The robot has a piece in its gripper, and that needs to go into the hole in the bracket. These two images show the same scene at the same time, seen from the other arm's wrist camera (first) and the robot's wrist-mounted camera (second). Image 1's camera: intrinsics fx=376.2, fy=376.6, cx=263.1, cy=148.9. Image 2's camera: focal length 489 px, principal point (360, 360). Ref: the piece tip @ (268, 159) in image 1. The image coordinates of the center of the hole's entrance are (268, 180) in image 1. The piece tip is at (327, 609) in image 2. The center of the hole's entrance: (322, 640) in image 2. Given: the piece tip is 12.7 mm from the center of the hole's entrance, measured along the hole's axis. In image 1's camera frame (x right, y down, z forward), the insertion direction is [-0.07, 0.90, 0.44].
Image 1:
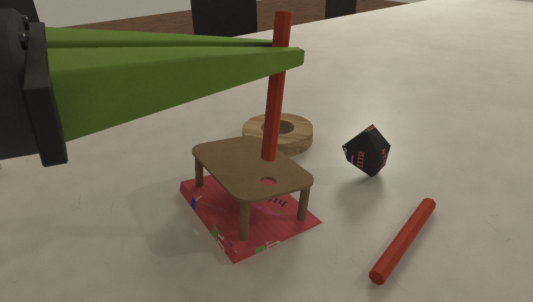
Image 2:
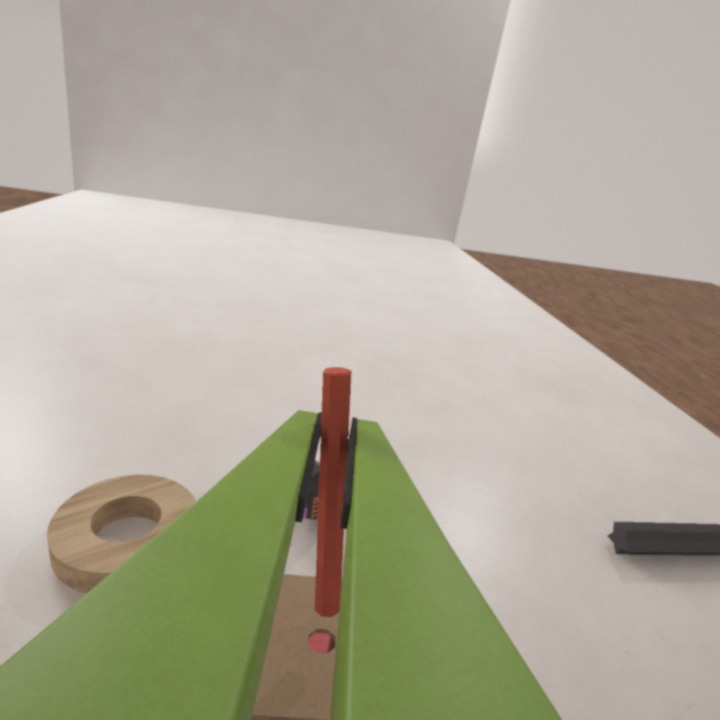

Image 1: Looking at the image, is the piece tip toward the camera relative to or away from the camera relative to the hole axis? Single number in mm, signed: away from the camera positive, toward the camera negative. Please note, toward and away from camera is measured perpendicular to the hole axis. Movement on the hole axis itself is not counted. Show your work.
Image 1: leading end at (268, 159), hole at (268, 180)
Image 2: leading end at (327, 609), hole at (322, 640)
Let g be the gap along the axis, d the offset away from image 1's camera, and s the offset to the right in image 1
s ≈ -0.9 mm
In image 1 it looks 10.7 mm out along the axis: 0.86 g + 0.51 d = 10.7
In image 2 it looks 0.1 mm across the axis (right is positive): -0.88 d + 0.48 s = 0.1
Solving: g = 12.8 mm, d = -0.6 mm
=> -0.6
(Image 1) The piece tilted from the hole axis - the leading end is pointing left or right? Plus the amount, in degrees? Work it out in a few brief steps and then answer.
Leading end at (268, 159)
50 mm back along its center line: (279, 55)
If it were straight, that would be at (277, 57)
The difference has a component of 2.0 px right
At about 2.24 px/mm, that's 2.0 / 2.24 = 0.9 mm
Its back end leans asin(0.9 / 50) = 1° that way, so its leading end points left
=> left, 1°
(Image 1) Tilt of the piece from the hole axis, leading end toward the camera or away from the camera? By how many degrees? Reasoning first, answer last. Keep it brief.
If it were straight, the piece would be seen about 63° from end-on
It's seen about 70° from end-on
Its back end leans 70 - 63 = 7° away from the camera, so its leading end points toward the camera
=> toward, 7°
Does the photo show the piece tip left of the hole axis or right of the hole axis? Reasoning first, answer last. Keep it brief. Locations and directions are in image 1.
Leading end at (268, 159), hole at (268, 180)
Gap along the axis ≈ 12.7 mm
Pushed straight in, it lands at (266, 181)
Its miss has a component of 1.8 px left
Scale that way ≈ 1.96 px/mm
Offset = 1.8 / 1.96 = 0.9 mm
=> left
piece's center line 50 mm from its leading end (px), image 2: (334, 441)
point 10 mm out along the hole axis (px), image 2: (326, 613)
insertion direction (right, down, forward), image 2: [-0.15, 0.94, 0.30]
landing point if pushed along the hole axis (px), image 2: (321, 644)
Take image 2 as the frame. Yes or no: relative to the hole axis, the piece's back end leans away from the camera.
yes
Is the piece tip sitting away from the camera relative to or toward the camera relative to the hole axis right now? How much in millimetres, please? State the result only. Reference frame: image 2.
toward, 1.1 mm
